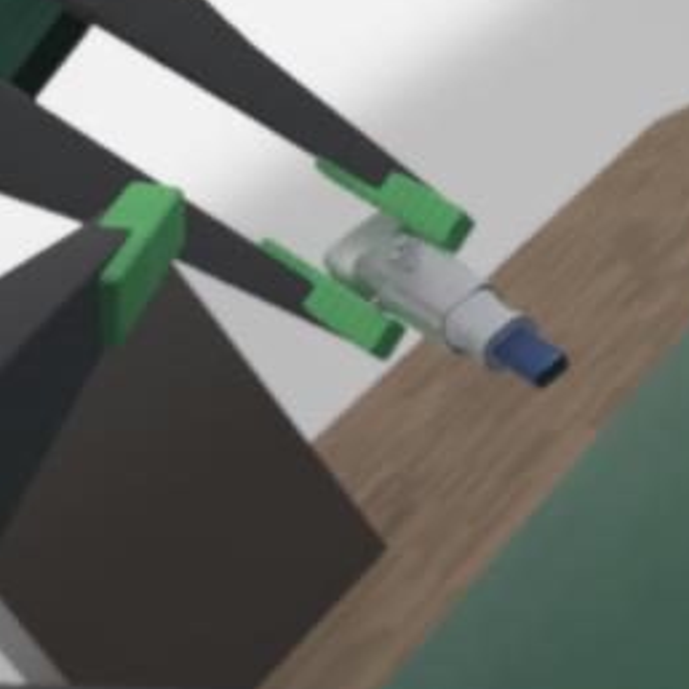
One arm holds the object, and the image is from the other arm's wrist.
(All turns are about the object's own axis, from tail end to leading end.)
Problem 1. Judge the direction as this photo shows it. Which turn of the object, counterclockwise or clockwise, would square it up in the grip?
counterclockwise
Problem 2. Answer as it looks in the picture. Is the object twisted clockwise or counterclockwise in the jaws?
clockwise
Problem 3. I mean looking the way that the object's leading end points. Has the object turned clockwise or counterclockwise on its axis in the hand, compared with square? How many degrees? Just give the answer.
counterclockwise, 22.1°
